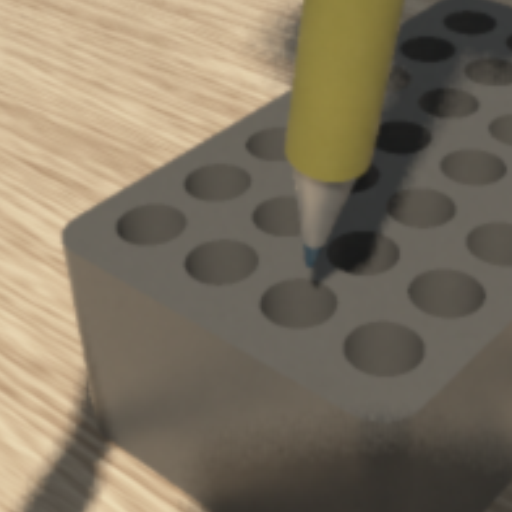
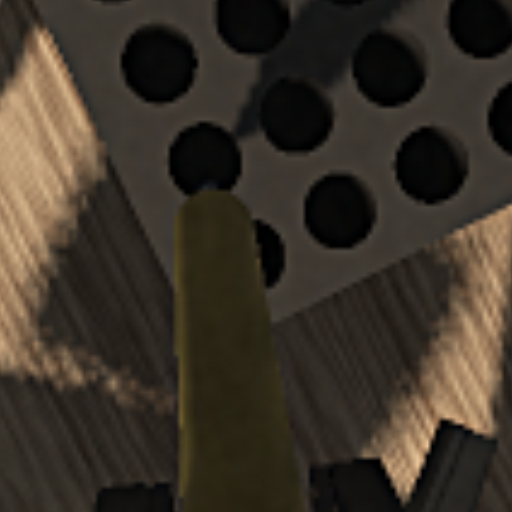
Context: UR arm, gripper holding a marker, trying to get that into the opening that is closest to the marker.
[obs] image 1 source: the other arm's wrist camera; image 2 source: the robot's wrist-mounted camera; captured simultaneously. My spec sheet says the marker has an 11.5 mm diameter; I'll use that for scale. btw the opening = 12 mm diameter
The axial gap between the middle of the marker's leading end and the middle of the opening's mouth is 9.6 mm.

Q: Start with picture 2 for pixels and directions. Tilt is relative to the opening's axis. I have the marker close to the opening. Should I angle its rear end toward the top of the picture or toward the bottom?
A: Top
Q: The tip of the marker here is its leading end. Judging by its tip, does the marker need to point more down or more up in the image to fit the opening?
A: down
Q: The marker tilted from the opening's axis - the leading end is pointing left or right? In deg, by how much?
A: left, 1 deg
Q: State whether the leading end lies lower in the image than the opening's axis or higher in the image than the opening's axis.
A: lower
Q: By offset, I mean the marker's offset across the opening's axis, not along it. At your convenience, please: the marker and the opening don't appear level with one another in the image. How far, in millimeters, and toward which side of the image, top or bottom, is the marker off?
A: Toward the bottom, 3.1 mm
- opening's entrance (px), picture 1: (298, 302)
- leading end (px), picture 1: (309, 265)
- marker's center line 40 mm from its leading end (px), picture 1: (344, 52)
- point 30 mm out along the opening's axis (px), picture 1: (295, 137)
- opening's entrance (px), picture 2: (205, 162)
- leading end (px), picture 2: (208, 184)
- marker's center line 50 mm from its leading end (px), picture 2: (220, 292)
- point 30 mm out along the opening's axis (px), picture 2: (205, 167)
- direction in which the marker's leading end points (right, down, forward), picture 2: [-0.05, -0.53, 0.85]
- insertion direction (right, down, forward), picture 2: [-0.03, -0.32, 0.95]
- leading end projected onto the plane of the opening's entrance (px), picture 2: (208, 182)
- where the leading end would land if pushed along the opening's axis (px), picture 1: (310, 314)
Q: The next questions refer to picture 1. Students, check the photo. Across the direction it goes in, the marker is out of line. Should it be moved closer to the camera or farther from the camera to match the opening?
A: Farther
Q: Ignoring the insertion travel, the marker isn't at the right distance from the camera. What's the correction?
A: Move it farther from the camera.
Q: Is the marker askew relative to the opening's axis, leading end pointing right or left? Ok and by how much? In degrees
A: left, 6 deg
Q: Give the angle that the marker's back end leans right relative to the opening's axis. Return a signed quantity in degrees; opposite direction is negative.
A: 6
